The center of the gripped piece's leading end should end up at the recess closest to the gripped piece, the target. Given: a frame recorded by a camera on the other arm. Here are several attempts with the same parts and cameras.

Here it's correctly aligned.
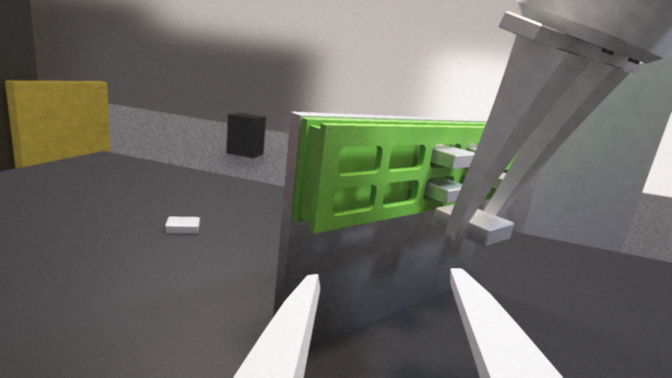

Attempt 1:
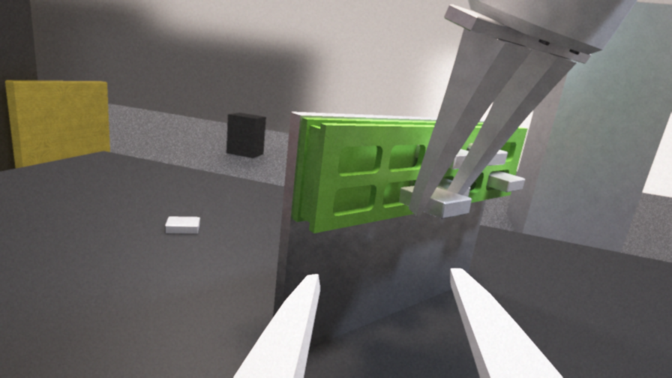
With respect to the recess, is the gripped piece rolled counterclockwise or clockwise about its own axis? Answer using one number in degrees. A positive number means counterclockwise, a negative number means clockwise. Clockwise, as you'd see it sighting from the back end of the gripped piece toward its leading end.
0

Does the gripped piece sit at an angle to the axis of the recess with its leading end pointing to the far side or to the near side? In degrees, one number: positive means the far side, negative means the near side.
3

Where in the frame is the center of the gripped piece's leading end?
(413, 193)

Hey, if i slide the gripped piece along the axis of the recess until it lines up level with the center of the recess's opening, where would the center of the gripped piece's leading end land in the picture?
(402, 188)

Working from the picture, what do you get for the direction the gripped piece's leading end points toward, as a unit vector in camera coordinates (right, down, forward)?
[-0.60, -0.25, 0.76]

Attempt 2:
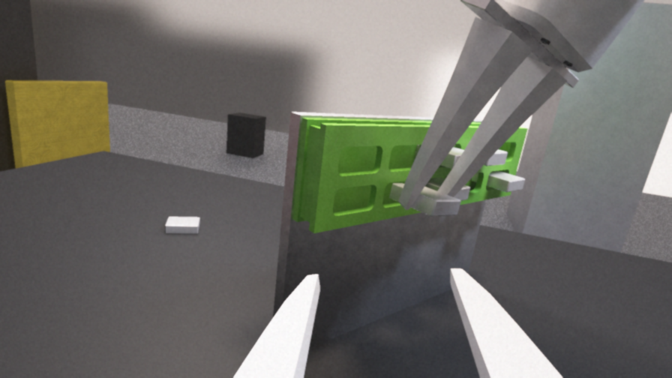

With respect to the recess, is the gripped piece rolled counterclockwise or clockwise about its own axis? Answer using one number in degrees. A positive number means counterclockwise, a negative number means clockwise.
-6

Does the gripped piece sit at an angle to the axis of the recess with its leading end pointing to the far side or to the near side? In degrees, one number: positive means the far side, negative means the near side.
-1

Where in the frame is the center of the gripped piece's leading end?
(403, 190)

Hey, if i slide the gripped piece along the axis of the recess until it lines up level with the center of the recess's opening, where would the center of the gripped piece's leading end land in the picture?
(398, 188)

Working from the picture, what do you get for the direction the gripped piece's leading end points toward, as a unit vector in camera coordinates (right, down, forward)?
[-0.62, -0.30, 0.72]

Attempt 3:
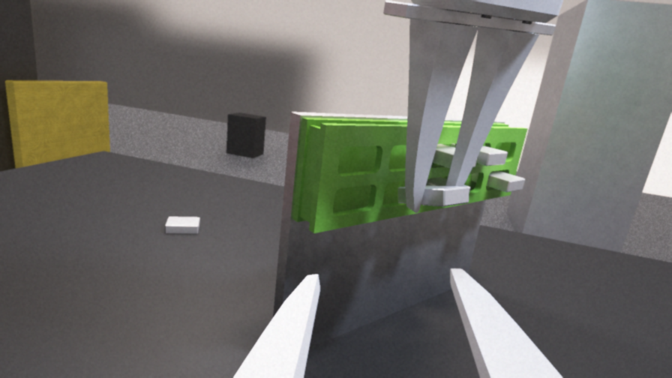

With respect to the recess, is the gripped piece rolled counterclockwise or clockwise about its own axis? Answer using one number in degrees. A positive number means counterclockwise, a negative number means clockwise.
-2

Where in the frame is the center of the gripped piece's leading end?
(410, 193)

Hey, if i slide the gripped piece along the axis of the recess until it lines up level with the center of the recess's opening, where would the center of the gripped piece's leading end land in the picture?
(401, 190)

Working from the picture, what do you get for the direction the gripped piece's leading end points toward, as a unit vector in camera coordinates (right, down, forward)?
[-0.66, -0.03, 0.75]

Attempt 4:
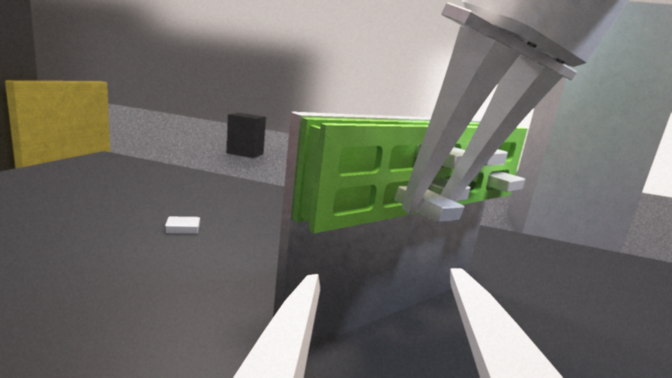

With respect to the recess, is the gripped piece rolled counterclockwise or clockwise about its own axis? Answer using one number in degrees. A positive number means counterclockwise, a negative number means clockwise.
-7

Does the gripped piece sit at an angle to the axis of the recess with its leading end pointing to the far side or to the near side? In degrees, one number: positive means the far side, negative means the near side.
-5

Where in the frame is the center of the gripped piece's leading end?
(407, 192)

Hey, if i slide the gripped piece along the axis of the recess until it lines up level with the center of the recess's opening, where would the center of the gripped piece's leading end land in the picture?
(402, 191)

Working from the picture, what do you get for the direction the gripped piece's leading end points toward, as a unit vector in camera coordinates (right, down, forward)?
[-0.65, -0.36, 0.66]

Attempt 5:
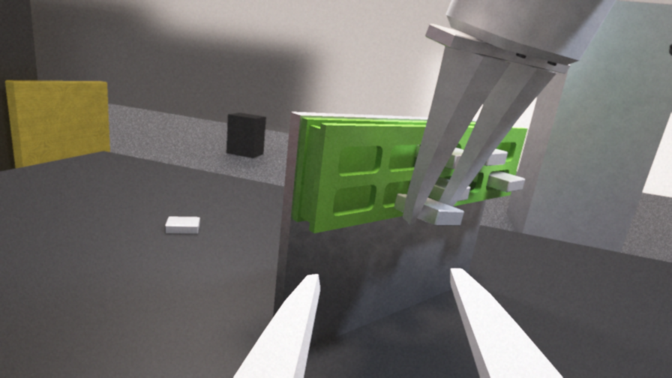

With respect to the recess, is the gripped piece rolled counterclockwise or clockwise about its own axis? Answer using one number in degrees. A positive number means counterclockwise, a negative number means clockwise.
-9

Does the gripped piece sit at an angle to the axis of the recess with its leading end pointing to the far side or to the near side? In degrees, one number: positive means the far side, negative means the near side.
2

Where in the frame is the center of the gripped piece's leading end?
(407, 201)

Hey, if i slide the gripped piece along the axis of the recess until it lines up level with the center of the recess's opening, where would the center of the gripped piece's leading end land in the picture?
(403, 199)

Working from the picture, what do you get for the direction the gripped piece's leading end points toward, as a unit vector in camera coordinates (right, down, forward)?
[-0.60, -0.27, 0.75]

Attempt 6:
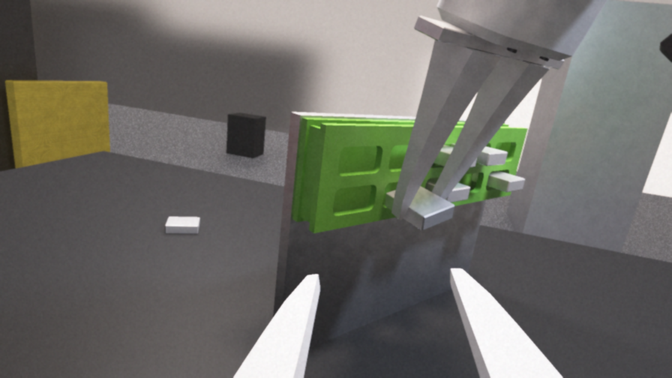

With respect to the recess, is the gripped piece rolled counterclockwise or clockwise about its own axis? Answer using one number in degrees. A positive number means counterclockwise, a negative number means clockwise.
11

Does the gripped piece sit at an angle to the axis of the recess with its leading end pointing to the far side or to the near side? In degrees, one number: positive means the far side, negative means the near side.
1

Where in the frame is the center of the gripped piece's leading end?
(400, 194)

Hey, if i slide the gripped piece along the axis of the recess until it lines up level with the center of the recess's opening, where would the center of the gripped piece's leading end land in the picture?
(398, 193)

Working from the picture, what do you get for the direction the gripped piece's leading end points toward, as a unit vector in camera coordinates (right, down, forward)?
[-0.55, -0.40, 0.73]
